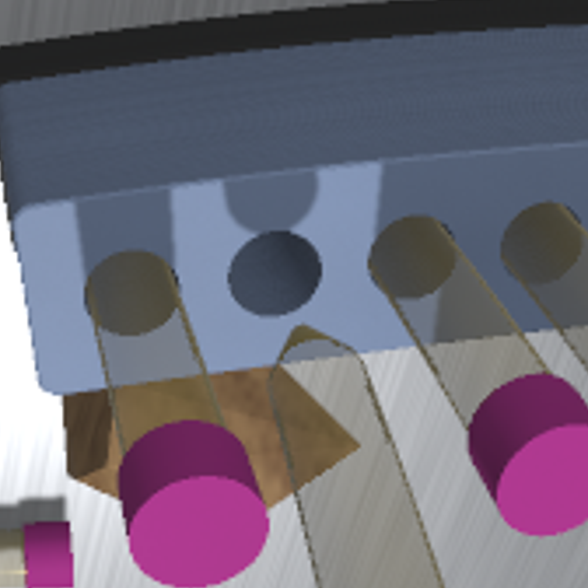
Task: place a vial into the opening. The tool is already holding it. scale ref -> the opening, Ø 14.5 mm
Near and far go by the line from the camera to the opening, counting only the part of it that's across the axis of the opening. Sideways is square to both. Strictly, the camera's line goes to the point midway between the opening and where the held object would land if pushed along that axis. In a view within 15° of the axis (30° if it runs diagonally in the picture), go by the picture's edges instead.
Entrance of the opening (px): [275, 274]
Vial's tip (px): [301, 334]
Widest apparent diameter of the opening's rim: 96 px
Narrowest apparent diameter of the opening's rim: 83 px
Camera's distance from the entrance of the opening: 19.3 cm
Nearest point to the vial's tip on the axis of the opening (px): [302, 329]
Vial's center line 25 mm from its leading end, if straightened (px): [350, 437]
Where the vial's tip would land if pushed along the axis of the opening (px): [275, 279]
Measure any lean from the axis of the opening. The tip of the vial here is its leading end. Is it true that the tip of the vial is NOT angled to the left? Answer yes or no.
yes
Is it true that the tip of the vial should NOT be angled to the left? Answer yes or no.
no
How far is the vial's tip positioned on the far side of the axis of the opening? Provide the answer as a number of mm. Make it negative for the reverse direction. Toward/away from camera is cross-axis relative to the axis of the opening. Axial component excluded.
0.8
